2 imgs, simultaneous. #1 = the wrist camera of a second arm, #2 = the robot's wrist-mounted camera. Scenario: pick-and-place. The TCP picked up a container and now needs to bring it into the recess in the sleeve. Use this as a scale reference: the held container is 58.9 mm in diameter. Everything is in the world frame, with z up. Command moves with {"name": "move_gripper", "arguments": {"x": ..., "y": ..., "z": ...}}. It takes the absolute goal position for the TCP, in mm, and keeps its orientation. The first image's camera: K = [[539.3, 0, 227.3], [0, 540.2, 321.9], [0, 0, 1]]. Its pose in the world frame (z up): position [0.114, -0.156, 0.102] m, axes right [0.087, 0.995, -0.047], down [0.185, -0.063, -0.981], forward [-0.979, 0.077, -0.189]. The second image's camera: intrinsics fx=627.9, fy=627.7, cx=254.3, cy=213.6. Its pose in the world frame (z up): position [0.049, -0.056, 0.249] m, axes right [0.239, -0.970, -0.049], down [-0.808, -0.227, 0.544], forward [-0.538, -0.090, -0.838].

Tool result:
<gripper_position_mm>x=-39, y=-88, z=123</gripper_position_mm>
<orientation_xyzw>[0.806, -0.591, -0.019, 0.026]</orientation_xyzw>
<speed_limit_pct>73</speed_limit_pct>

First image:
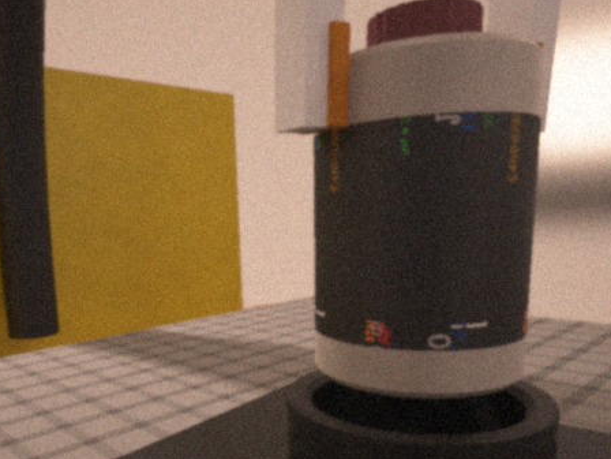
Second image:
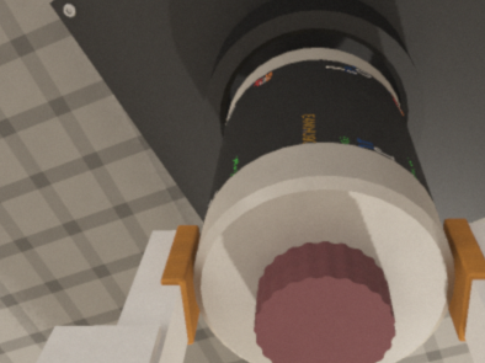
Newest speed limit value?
73%
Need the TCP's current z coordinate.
123
